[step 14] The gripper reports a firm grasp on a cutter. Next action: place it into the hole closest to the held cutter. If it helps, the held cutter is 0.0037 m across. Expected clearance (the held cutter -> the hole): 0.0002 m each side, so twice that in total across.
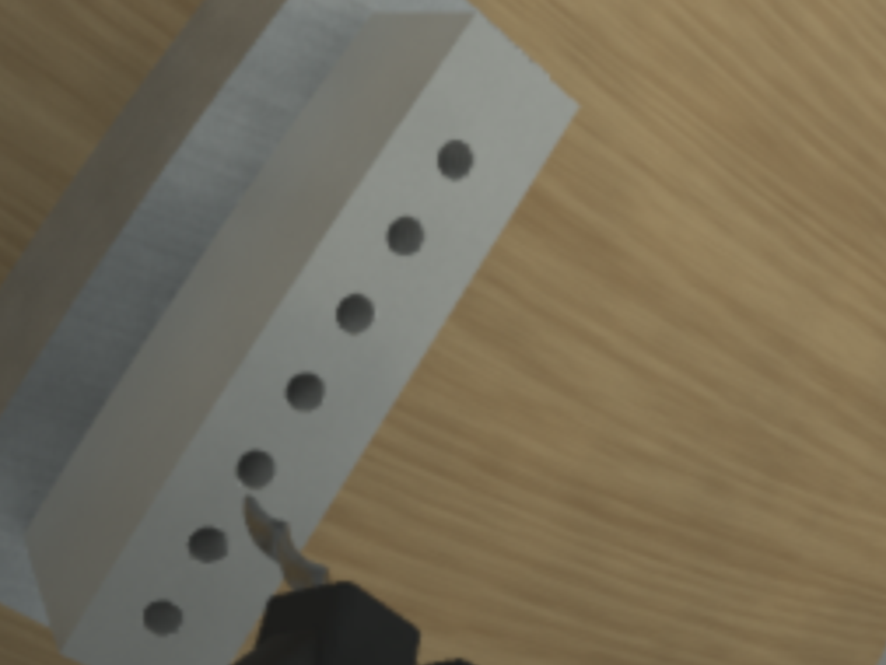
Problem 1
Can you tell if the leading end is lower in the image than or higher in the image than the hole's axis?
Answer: lower

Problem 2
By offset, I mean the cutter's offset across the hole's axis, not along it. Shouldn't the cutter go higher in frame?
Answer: Yes

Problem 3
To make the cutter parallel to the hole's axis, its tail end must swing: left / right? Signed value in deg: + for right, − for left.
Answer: 0

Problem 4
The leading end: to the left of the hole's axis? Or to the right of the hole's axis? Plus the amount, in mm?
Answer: left, 3 mm

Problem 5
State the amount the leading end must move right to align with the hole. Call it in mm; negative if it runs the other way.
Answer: 3

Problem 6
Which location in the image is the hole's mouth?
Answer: (256, 470)

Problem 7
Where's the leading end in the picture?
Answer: (253, 511)

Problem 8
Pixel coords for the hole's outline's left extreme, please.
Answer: (236, 473)

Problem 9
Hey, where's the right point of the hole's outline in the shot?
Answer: (275, 466)

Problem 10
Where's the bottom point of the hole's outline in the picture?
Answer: (258, 488)

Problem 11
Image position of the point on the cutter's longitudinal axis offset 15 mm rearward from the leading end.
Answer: (312, 582)

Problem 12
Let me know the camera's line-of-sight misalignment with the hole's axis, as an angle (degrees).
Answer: 28 deg

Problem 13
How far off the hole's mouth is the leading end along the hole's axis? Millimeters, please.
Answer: 7 mm

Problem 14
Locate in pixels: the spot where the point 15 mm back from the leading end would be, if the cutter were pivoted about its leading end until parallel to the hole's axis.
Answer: (312, 582)

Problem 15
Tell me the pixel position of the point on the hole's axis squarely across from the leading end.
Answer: (278, 495)

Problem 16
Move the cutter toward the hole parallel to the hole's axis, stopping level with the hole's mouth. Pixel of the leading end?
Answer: (232, 484)
